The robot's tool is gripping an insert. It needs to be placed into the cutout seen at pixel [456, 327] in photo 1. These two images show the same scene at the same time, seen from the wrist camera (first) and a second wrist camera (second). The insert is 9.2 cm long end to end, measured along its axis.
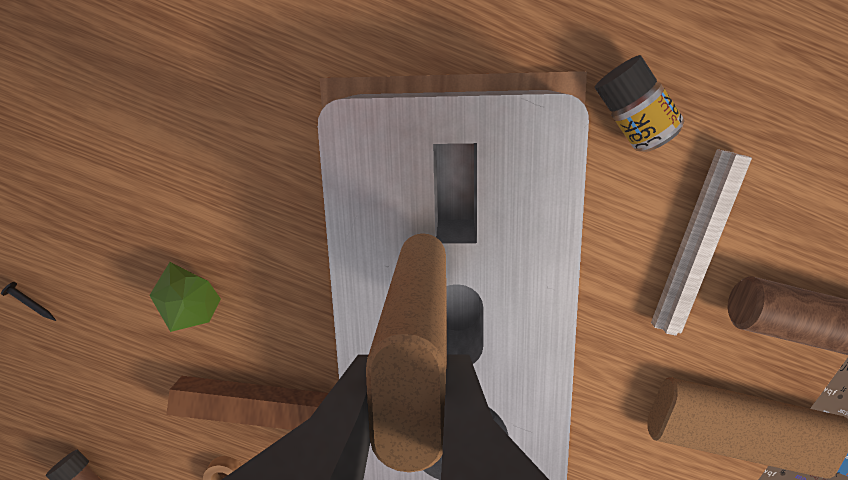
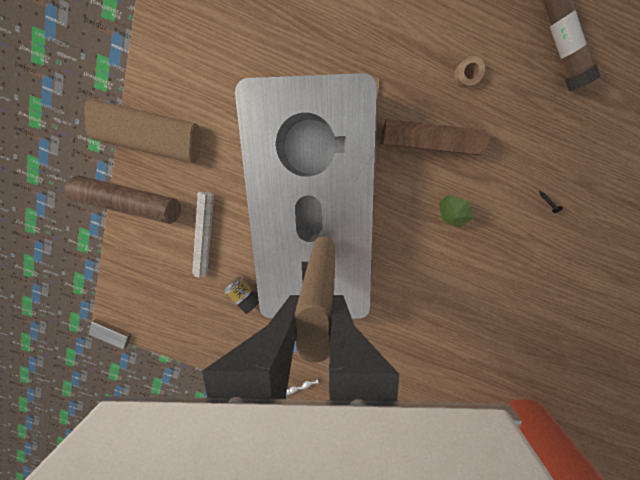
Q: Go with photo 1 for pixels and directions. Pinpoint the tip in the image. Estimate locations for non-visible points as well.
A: (423, 275)
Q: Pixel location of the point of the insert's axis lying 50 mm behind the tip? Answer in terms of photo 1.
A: (416, 329)
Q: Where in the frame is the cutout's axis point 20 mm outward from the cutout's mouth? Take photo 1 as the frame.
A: (457, 351)
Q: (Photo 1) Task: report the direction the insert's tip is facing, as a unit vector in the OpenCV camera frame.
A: [0.03, -0.24, 0.97]
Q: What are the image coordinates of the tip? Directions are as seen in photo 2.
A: (324, 255)
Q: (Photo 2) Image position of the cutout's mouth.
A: (308, 219)
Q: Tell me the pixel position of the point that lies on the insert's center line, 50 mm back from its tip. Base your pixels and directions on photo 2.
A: (319, 288)
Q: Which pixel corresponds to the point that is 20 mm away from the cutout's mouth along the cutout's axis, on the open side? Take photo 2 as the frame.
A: (306, 225)
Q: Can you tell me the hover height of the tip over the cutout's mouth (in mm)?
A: 11 mm
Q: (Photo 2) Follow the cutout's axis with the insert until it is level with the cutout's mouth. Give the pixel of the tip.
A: (325, 251)
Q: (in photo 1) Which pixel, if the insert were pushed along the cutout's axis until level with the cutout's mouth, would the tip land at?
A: (425, 265)
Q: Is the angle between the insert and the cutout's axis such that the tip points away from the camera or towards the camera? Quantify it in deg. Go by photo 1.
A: away, 3 degrees
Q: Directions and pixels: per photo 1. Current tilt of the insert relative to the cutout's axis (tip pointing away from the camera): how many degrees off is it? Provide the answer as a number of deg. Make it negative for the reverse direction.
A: 3
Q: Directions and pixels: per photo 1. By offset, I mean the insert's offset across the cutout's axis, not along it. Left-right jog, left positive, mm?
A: -14 mm
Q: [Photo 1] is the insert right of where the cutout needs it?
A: no
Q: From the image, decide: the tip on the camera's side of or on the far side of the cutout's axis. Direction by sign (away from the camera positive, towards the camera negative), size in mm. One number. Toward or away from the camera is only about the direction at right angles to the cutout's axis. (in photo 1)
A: -27
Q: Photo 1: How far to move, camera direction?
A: 27 mm away from the camera.
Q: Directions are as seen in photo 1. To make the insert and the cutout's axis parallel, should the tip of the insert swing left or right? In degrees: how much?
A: right, 1 degree
